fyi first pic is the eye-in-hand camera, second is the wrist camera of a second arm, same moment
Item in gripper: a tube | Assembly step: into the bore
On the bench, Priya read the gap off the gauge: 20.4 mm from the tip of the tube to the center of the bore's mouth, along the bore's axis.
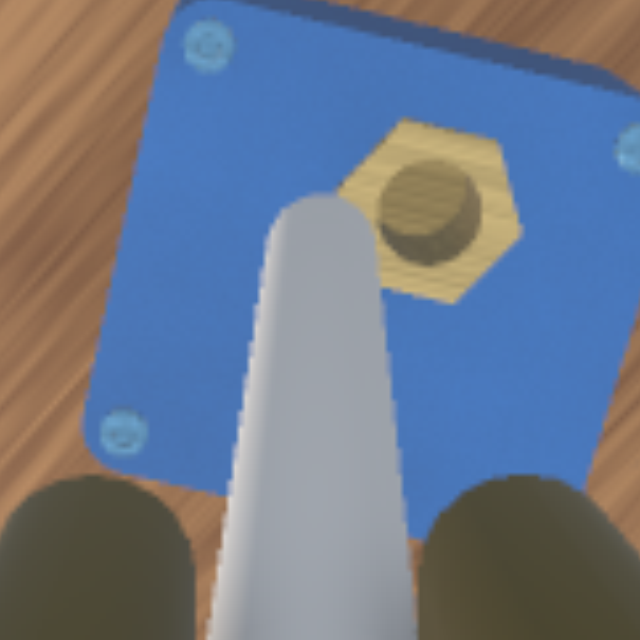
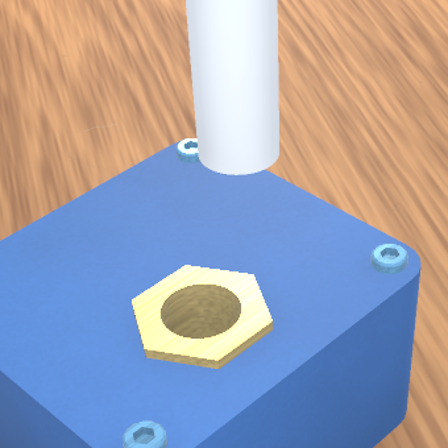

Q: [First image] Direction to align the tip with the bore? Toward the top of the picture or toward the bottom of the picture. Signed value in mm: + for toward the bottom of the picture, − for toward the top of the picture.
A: 0
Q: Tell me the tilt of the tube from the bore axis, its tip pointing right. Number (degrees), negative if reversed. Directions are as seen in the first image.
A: 2
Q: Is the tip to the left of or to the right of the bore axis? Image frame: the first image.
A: Left
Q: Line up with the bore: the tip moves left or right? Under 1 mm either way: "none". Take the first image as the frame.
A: Right
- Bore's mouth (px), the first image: [429, 213]
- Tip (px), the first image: [321, 249]
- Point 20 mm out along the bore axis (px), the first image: [445, 246]
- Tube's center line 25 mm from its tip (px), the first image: [320, 299]
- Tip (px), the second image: [238, 152]
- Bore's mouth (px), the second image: [201, 310]
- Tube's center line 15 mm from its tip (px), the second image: [234, 55]
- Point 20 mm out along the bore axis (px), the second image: [187, 204]
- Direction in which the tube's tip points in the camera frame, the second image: [0.01, 0.70, 0.71]
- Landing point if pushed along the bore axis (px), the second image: [246, 260]
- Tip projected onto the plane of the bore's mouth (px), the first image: [315, 215]
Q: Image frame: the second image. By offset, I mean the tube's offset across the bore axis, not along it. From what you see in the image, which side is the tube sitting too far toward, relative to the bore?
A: The right
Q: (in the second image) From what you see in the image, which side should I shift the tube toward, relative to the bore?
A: The left
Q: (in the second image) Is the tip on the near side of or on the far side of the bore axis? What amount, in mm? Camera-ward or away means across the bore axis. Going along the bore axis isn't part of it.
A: 11 mm to the far side
